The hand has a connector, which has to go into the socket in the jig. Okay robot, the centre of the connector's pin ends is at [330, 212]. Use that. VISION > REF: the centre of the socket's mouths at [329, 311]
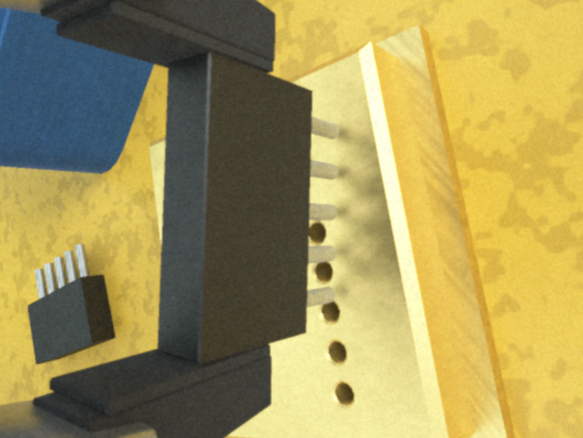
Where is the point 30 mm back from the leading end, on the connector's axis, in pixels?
[216, 206]

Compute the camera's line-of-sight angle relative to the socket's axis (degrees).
35°

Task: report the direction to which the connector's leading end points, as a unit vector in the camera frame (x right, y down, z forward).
[0.59, 0.05, 0.81]

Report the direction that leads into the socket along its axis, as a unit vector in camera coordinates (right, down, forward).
[0.58, 0.03, 0.82]

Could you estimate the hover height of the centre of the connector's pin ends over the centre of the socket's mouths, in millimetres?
1.8 mm

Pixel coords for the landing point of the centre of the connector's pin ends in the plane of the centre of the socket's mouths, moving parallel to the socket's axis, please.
[335, 212]

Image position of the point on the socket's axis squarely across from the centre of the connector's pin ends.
[324, 313]

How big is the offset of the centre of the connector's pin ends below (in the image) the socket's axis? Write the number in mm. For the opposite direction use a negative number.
-19.2

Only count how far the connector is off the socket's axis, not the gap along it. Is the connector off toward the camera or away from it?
toward

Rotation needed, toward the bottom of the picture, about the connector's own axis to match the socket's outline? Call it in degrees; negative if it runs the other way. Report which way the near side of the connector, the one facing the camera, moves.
-12

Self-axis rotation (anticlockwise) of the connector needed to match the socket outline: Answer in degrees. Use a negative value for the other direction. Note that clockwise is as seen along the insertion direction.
12

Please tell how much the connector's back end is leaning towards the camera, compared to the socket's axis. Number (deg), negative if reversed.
-1
